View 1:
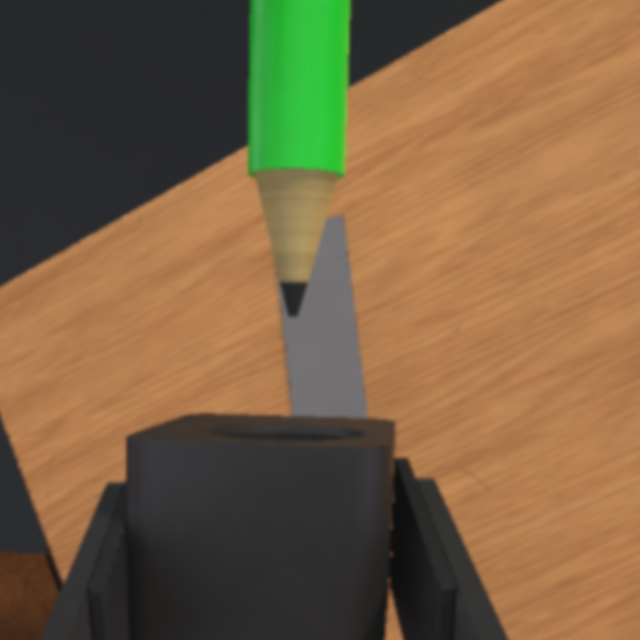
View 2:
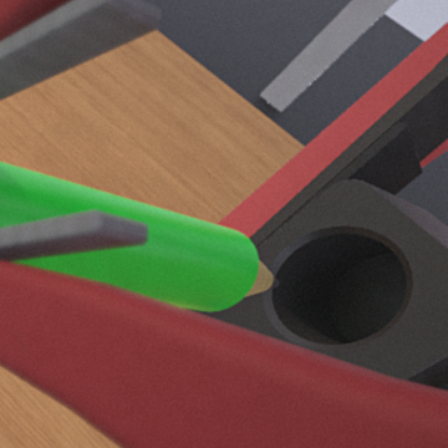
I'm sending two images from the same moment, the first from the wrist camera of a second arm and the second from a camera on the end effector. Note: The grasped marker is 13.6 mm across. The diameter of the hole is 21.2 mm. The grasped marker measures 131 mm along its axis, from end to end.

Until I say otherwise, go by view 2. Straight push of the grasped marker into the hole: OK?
Yes. It's lined up and straight, so guide it straight in.

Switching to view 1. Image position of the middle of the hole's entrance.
(283, 431)

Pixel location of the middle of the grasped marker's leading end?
(292, 316)

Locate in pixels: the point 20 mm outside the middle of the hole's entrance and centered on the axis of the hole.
(286, 290)

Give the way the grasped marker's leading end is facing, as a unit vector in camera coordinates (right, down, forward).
[-0.02, 0.99, 0.14]

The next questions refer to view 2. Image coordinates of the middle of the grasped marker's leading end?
(274, 283)

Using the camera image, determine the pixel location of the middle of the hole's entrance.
(330, 288)

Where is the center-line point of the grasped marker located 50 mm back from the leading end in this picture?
(88, 241)

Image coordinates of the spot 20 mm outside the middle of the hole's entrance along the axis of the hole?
(277, 275)

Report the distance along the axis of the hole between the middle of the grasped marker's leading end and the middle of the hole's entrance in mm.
16.3 mm

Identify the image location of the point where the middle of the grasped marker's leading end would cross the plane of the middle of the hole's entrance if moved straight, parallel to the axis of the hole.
(317, 293)

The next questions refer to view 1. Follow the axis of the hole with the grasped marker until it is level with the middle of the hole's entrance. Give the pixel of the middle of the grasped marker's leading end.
(290, 430)
